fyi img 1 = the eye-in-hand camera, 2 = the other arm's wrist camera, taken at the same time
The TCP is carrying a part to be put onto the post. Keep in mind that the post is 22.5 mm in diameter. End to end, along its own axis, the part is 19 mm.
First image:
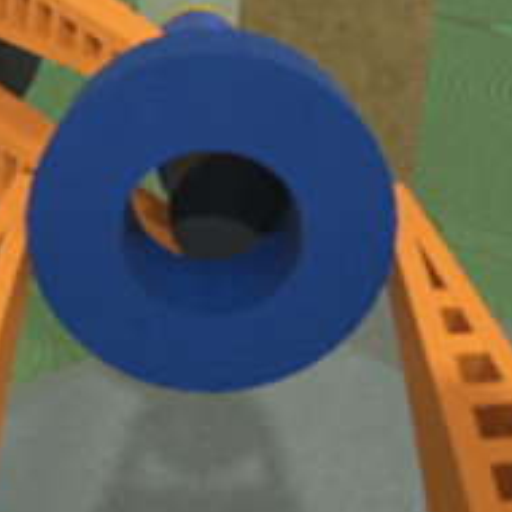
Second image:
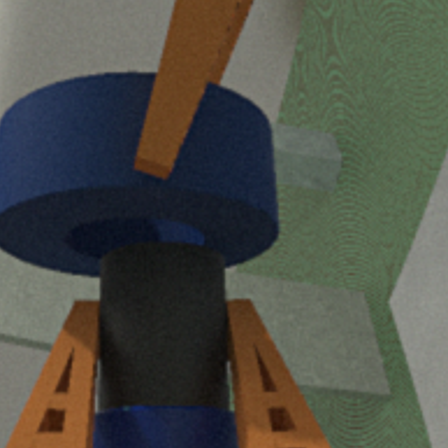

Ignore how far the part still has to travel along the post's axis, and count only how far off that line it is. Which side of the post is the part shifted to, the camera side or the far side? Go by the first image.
The camera side, 6.5 mm.
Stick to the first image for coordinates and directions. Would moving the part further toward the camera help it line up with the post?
No
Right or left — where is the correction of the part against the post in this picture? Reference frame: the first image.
Right
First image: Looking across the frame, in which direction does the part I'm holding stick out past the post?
To the left.
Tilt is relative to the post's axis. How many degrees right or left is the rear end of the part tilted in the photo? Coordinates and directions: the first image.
3.0° left.
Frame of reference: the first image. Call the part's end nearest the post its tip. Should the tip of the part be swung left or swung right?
It should be swung left.
